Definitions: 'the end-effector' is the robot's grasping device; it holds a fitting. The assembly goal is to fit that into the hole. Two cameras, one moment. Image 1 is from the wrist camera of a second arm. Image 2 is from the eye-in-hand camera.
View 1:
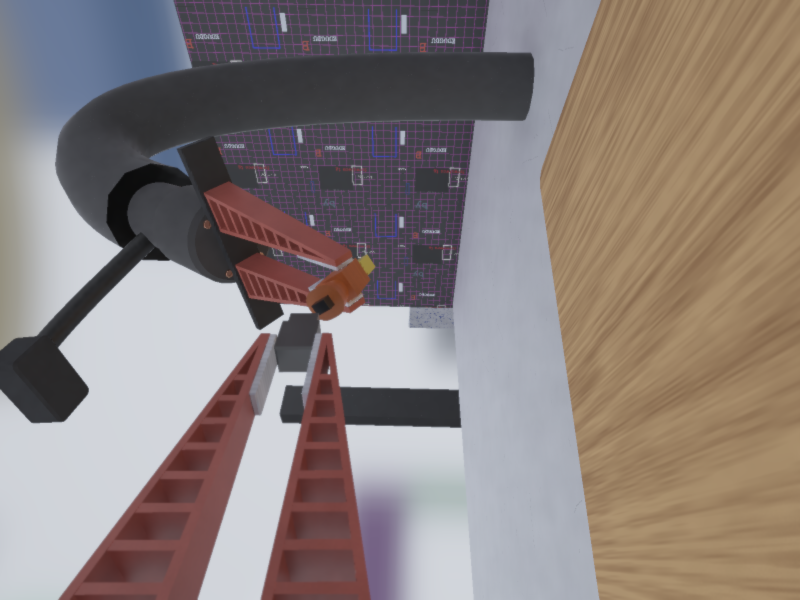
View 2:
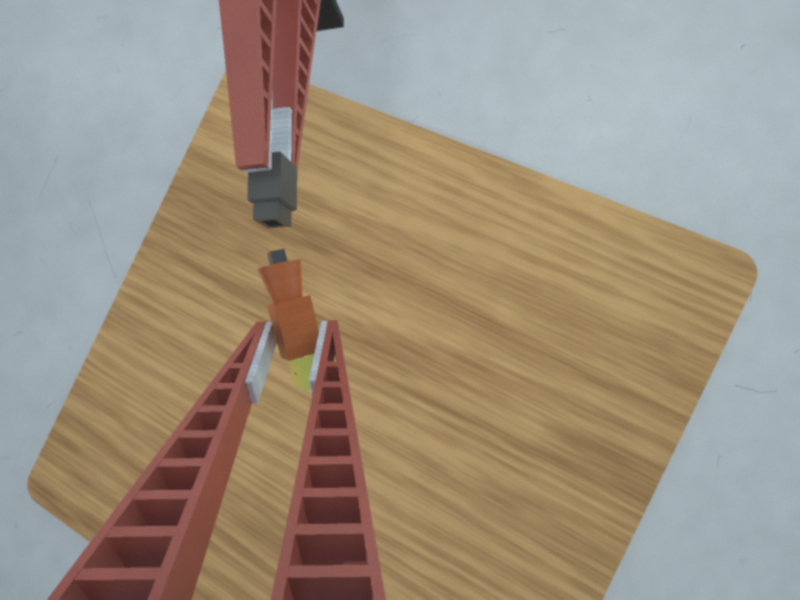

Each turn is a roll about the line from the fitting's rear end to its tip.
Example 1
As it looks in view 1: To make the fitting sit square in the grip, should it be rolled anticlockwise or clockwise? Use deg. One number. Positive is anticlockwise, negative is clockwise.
-25
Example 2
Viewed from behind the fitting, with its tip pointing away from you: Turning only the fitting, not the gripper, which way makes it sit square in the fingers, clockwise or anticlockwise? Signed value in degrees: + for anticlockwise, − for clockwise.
+25
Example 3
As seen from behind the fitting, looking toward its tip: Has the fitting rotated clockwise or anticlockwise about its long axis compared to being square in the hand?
clockwise
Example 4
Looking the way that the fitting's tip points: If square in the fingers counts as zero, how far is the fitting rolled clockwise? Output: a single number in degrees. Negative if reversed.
+25
